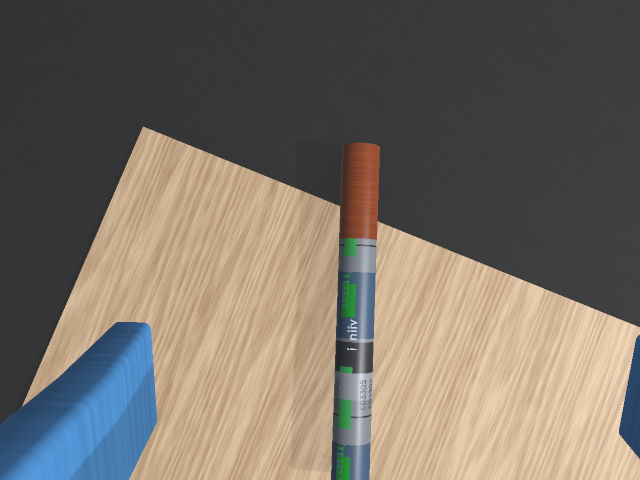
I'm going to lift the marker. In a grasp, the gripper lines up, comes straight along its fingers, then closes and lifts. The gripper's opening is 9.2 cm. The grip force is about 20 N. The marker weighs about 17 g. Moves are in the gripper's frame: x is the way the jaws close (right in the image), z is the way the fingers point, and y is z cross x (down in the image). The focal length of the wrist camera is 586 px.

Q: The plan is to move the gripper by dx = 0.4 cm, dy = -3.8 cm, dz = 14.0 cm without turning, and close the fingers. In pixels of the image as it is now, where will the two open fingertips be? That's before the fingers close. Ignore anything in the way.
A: [255, 118] and [482, 122]

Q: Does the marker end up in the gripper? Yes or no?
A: No
